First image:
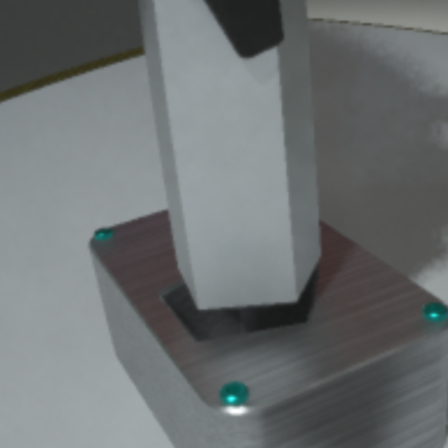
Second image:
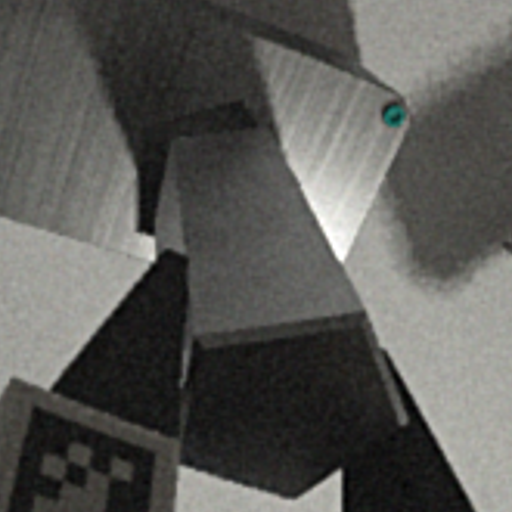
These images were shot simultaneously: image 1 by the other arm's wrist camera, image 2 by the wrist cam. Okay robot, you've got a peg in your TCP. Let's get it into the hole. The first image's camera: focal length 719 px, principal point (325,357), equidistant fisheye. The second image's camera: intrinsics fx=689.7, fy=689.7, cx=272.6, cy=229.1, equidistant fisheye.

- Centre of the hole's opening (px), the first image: (242,292)
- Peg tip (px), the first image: (249,276)
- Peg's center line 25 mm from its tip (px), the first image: (237,172)
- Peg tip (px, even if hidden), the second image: (225,191)
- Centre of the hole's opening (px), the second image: (211,183)
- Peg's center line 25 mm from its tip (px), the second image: (239,242)
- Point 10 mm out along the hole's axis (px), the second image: (215,200)
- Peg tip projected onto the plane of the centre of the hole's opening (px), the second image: (223,183)
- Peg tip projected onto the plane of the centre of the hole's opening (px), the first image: (251,295)

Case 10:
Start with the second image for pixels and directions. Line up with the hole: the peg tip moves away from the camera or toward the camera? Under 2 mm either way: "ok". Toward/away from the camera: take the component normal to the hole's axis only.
ok

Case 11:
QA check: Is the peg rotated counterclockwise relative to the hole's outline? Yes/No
No

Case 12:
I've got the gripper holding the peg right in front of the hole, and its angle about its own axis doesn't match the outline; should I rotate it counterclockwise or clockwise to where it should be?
Rotate it 10° counterclockwise.

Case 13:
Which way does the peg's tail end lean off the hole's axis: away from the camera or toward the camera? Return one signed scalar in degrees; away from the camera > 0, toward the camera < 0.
0

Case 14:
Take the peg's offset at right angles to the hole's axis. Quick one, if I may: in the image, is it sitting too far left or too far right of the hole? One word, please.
right

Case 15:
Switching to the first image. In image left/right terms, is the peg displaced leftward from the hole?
No
